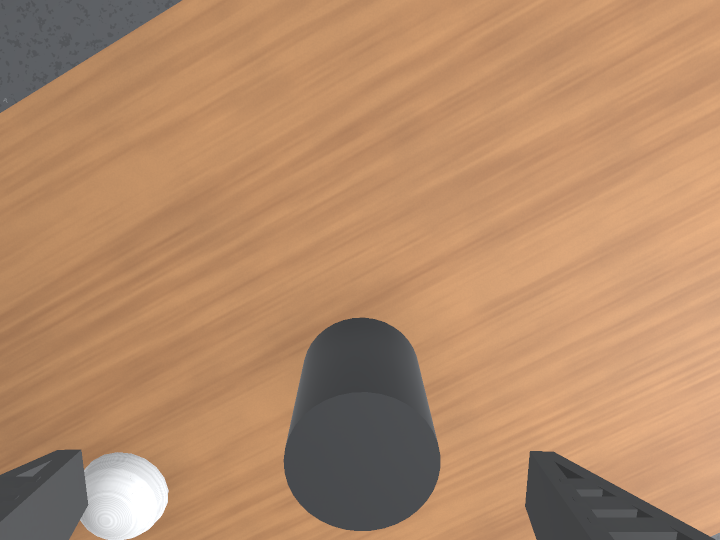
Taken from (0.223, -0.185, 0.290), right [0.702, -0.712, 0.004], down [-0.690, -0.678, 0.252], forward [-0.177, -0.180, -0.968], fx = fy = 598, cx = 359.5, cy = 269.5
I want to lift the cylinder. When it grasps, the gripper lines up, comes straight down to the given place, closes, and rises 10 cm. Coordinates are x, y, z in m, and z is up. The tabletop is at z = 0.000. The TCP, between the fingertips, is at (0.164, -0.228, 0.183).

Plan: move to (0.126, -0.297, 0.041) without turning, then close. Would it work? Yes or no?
Yes

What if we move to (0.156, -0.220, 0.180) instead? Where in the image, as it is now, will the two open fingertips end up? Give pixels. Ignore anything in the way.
(36, 468) and (466, 470)

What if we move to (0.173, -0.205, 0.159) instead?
(75, 333) and (462, 335)

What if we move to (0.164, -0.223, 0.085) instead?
(193, 308) and (442, 309)
